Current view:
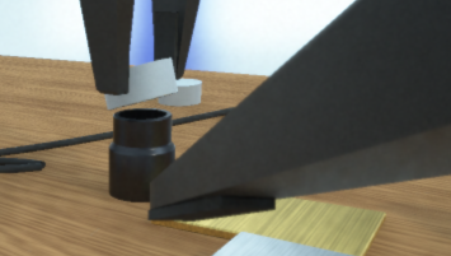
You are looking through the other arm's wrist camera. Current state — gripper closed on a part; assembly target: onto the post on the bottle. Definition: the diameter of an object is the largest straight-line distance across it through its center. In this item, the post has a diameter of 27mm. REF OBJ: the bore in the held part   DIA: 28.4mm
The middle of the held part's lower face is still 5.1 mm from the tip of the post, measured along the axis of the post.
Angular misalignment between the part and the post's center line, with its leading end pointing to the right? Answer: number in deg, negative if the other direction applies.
+13
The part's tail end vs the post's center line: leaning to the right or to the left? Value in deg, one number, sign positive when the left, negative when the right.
+13
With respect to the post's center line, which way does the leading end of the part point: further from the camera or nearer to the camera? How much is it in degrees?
Nearer, 12 degrees
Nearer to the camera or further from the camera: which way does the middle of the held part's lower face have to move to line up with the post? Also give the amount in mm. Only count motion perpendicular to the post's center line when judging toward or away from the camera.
Hard to tell from this view: somewhere between 7.0 mm nearer and 4.0 mm further. I'd look again from closer, or from another side.
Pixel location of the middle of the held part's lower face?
(142, 101)
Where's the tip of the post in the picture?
(142, 114)
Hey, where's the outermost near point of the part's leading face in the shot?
(140, 101)
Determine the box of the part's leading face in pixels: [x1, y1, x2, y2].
[108, 92, 178, 110]
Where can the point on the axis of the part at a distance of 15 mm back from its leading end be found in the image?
(135, 68)
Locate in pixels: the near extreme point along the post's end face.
(142, 120)
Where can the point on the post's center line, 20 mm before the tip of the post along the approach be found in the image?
(143, 68)
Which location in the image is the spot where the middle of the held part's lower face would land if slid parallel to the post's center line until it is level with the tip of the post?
(142, 112)
